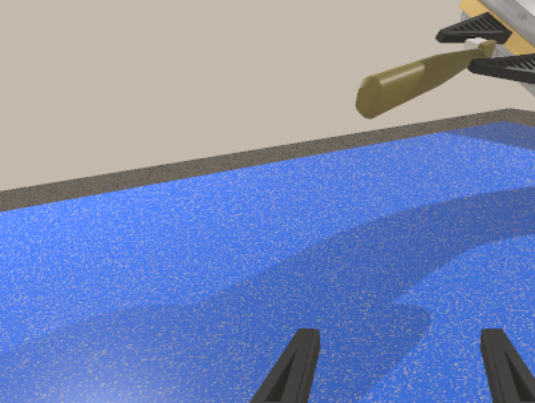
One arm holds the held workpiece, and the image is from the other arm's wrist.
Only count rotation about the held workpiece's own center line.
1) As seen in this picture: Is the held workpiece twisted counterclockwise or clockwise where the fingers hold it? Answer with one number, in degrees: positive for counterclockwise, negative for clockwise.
18
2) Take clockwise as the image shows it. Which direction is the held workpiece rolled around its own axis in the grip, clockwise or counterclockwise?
counterclockwise
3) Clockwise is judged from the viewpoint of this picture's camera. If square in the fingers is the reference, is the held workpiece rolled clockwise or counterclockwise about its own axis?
counterclockwise
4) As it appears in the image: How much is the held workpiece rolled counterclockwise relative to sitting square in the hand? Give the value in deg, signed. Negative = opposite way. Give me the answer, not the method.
18
